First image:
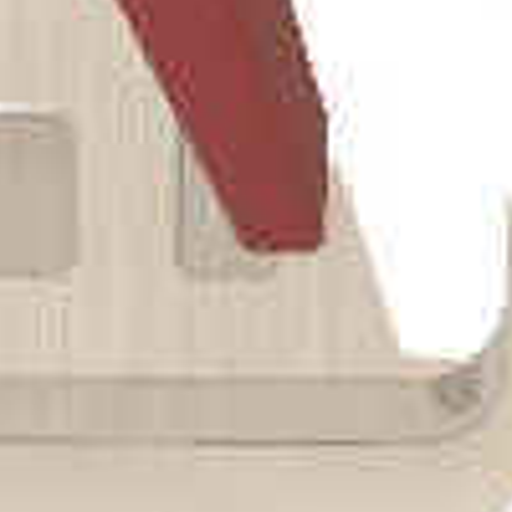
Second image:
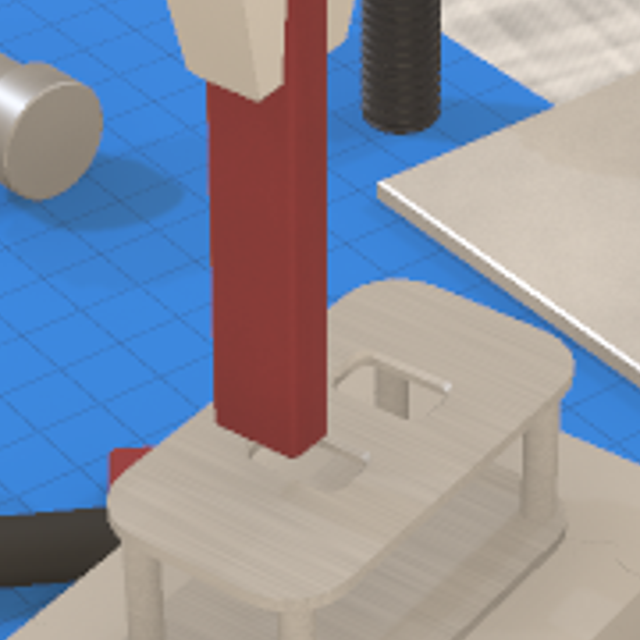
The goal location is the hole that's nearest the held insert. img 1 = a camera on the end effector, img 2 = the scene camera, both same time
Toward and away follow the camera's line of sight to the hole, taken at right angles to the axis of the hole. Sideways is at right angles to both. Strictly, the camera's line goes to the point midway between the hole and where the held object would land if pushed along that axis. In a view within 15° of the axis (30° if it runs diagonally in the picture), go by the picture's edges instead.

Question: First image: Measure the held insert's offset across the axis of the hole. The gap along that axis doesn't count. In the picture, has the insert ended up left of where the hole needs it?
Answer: No
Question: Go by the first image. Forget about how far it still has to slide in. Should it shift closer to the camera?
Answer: No
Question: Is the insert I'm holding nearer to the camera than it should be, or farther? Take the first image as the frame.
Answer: It's nearer than it should be.
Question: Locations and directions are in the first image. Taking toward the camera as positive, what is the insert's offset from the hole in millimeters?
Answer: 3.2 mm
